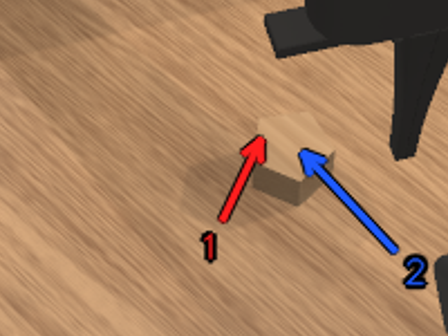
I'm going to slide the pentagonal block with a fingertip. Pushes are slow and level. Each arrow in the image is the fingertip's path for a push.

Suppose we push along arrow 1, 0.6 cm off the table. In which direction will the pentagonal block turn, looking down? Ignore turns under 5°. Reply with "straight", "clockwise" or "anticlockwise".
clockwise
